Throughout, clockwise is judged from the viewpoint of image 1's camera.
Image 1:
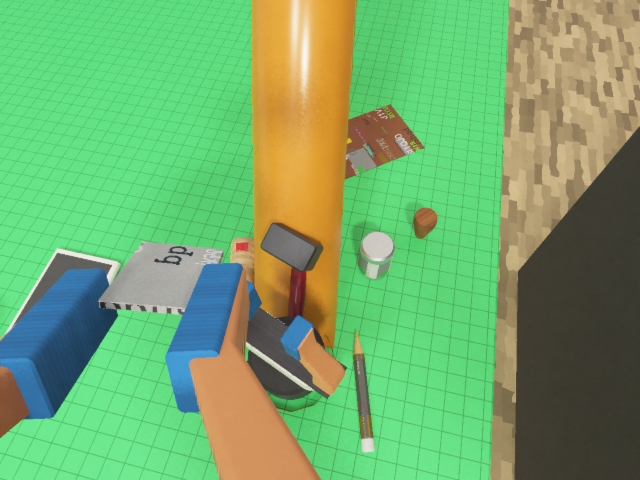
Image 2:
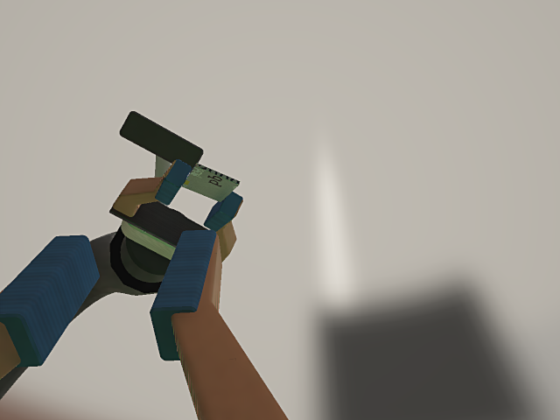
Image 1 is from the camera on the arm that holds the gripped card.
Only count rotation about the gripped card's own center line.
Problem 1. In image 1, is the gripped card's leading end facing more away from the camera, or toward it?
Away
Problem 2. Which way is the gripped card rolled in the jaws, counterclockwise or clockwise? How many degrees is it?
Clockwise, 9°
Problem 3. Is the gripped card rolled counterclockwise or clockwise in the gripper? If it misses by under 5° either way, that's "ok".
Clockwise
